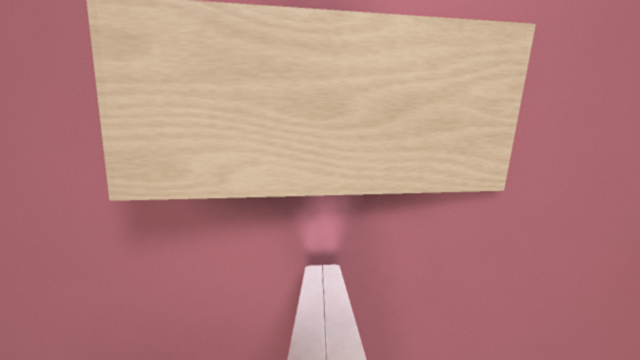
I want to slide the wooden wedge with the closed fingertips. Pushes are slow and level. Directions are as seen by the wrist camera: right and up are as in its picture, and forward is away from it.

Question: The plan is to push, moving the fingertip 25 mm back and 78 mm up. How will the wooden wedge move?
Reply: It slides, and turns counterclockwise by about 45° (seen from above).

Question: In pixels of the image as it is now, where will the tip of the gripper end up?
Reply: (322, 3)

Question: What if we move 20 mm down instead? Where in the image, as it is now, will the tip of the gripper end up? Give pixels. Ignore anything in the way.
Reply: (323, 332)

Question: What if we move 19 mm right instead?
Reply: (379, 271)

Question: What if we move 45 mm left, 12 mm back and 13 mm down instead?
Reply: (172, 323)
